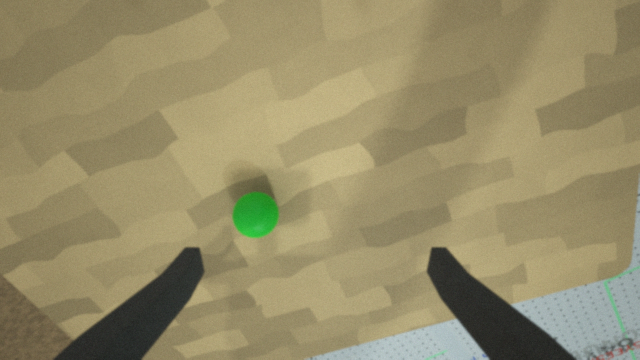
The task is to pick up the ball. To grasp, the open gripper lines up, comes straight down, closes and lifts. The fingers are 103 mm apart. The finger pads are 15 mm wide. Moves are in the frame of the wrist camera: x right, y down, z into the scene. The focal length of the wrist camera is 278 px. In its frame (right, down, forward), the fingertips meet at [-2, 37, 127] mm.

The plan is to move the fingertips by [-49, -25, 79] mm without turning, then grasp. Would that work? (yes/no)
no

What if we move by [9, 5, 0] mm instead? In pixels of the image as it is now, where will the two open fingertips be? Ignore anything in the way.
[222, 271] and [448, 271]

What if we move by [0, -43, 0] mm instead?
[202, 165] and [428, 165]
